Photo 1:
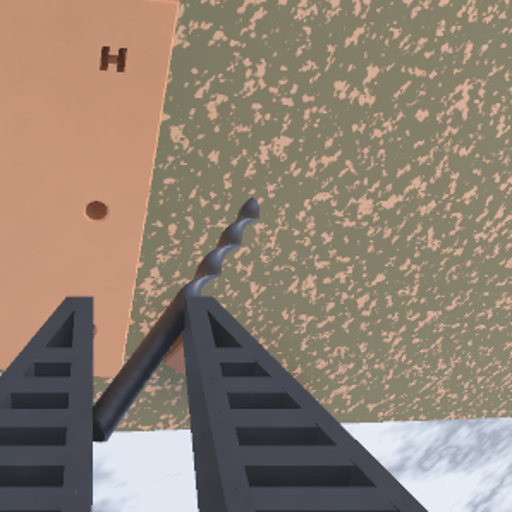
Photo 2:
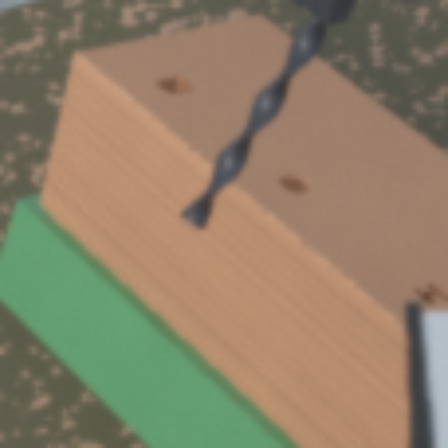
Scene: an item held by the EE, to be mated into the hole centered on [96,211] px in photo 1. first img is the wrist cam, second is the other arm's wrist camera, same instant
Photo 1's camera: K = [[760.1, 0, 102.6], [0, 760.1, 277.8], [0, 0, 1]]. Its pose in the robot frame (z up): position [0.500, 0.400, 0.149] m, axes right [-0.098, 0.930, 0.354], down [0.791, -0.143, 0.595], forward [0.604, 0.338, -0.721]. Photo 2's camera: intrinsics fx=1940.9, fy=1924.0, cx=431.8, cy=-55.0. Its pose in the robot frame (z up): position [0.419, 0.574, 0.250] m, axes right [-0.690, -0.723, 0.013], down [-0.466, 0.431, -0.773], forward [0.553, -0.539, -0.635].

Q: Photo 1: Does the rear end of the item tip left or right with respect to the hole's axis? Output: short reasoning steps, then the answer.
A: Leading end at [254, 207]
50 mm back along its center line: [131, 380]
If it were straight, that would be at [318, 420]
The difference has a component of 179.4 px left
At about 7.93 px/mm, that's 179.4 / 7.93 = 22.6 mm
Its rear end leans asin(22.6 / 50) = 27° that way, so its leading end points right
Final answer: left
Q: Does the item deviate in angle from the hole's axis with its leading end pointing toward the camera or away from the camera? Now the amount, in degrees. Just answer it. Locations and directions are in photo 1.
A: away, 7°
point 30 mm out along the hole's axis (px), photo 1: [95, 316]
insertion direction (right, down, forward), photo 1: [0.00, -0.61, 0.79]
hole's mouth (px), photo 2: [295, 183]
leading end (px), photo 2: [191, 223]
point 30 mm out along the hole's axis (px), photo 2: [345, 10]
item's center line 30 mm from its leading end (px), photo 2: [310, 37]
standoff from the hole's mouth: 5.3 mm
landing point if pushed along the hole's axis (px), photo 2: [183, 254]
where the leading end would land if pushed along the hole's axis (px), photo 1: [250, 191]
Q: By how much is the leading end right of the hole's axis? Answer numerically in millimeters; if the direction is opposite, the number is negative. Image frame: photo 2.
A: -12.6
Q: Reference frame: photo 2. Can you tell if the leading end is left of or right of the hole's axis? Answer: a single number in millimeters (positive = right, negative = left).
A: -12.6
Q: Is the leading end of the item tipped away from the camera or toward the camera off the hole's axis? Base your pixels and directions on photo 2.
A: toward
